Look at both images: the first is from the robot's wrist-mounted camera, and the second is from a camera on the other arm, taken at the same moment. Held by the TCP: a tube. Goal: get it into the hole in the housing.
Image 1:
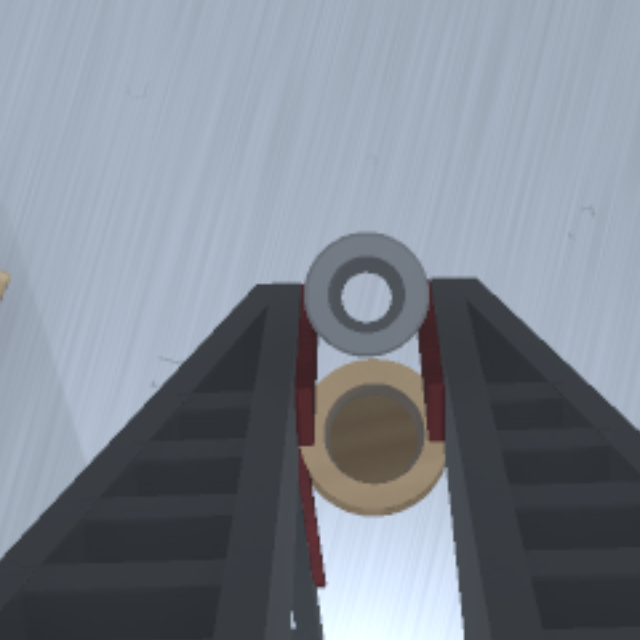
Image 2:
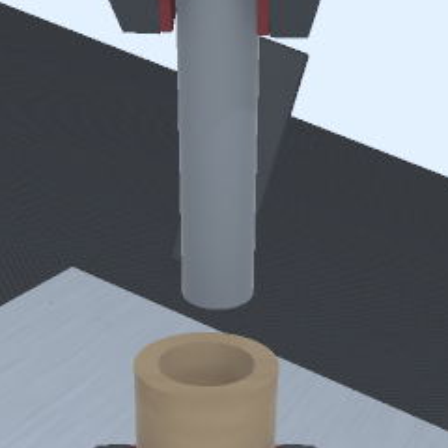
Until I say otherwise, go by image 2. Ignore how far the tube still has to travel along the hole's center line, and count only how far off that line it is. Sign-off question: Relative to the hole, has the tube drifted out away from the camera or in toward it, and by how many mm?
Out away from the camera, 15.3 mm
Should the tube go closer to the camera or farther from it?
Closer
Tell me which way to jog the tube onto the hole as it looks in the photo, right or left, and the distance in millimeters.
Left, 1.3 millimeters
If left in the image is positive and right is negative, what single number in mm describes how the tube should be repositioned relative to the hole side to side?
+1.3 mm
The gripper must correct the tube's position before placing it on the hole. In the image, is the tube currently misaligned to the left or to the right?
To the right
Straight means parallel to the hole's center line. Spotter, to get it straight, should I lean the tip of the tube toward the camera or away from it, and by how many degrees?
Toward the camera, 7°
